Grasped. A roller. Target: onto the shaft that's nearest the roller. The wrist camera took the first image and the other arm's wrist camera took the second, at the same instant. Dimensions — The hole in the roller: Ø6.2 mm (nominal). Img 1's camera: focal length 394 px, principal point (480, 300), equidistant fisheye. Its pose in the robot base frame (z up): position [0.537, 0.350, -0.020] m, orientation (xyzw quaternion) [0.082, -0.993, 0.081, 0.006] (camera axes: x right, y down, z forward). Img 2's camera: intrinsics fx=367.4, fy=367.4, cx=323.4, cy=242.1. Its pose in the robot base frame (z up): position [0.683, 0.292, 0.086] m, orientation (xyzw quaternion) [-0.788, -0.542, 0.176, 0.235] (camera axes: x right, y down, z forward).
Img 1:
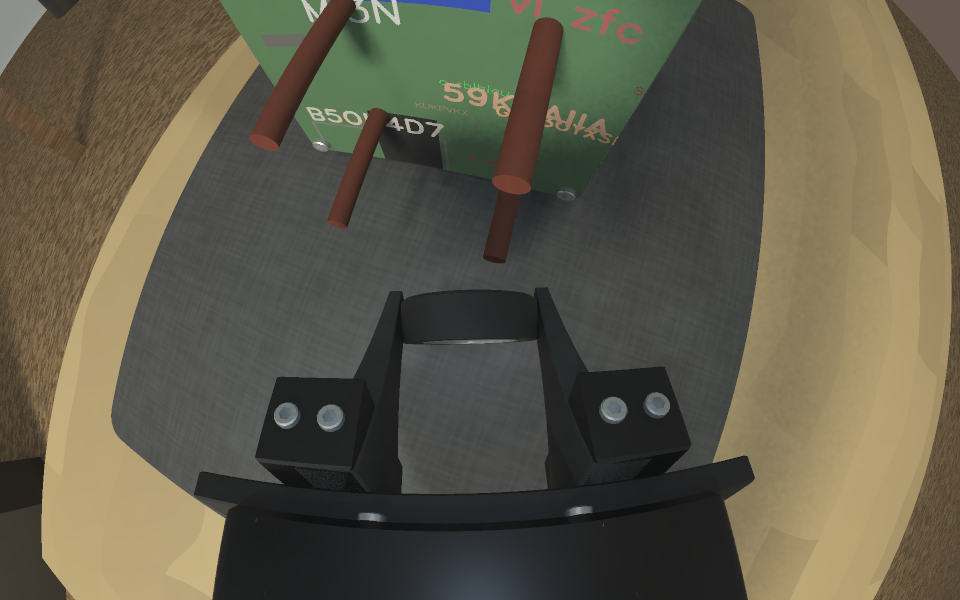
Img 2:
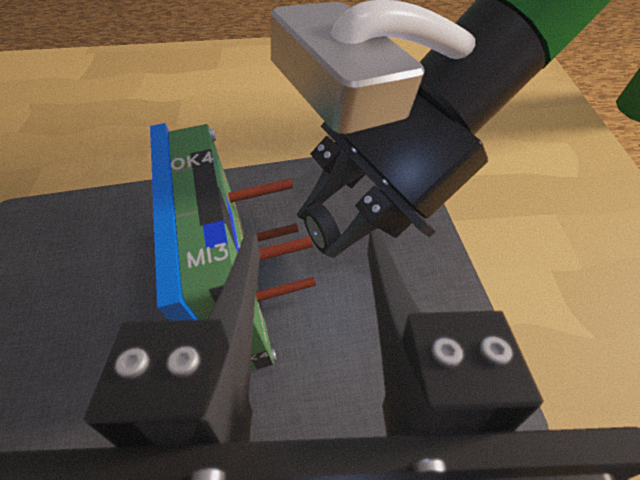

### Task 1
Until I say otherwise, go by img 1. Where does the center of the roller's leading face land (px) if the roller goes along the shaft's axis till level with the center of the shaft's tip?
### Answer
(478, 261)

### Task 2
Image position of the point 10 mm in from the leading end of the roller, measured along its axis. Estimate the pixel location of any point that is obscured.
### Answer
(469, 338)

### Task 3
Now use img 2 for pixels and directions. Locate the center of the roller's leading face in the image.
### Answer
(315, 232)

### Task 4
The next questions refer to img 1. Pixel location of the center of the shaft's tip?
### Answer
(494, 259)

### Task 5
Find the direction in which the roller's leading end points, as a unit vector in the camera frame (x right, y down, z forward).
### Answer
[-0.03, -0.99, 0.15]

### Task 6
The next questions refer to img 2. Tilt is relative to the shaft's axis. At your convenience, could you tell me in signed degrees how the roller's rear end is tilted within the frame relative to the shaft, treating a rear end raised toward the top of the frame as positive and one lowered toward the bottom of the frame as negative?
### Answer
+11.8°

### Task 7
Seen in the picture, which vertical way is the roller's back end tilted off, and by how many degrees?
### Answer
Up, 11.8°

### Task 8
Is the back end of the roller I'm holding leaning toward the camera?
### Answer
No.

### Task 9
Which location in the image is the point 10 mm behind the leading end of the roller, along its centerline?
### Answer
(327, 226)

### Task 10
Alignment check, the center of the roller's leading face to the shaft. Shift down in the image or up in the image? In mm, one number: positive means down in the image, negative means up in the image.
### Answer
-6.3

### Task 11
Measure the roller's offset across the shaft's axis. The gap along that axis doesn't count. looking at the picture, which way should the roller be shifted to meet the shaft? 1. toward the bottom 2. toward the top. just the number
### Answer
2

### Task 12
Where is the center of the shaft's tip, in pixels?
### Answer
(297, 227)

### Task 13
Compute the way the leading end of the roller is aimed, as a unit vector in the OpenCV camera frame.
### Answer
[-0.85, 0.44, -0.29]

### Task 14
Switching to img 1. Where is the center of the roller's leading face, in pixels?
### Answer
(468, 300)

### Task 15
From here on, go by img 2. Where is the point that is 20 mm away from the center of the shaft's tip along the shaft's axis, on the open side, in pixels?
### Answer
(325, 220)

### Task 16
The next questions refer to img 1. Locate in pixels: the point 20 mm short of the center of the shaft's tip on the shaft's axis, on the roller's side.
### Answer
(475, 336)

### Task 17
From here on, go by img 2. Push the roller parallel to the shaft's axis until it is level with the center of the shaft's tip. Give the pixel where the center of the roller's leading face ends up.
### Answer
(299, 236)

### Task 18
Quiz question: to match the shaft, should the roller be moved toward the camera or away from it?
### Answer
Toward it

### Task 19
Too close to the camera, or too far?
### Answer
Too far.

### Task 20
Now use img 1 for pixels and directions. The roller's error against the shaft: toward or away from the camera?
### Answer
Away
